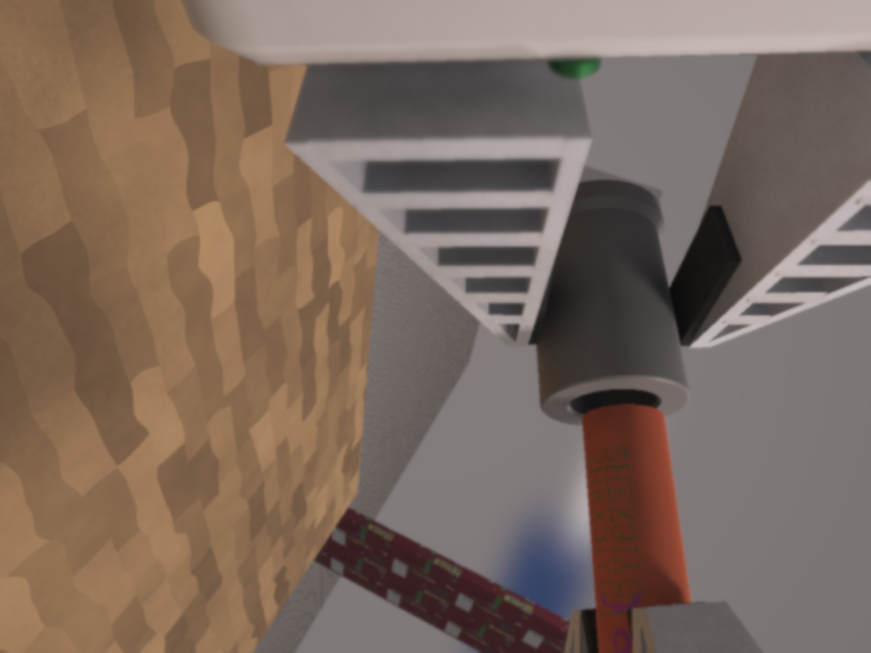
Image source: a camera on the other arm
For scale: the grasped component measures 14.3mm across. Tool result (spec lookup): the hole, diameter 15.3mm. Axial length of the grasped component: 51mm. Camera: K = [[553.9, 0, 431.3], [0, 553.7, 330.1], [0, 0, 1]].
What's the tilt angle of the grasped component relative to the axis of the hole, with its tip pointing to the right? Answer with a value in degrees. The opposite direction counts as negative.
1.5

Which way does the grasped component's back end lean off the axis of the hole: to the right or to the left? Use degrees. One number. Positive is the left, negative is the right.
1.5

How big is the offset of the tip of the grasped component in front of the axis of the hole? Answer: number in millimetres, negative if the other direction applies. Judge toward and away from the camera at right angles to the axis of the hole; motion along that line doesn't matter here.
-2.4

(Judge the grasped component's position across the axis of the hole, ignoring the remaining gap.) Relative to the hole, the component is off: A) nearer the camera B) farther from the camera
B

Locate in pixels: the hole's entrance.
(613, 405)

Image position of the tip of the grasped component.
(622, 416)

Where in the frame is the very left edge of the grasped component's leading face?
(582, 418)

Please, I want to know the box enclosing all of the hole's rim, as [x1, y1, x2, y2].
[569, 390, 657, 419]

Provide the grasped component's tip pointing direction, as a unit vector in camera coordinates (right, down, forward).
[0.06, -0.88, 0.47]

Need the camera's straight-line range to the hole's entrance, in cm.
10.7 cm

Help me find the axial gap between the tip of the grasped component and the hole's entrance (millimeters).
1.4 mm

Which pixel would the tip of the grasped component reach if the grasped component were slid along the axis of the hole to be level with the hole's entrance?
(621, 409)

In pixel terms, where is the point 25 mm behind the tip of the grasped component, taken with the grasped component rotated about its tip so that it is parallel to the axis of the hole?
(642, 564)
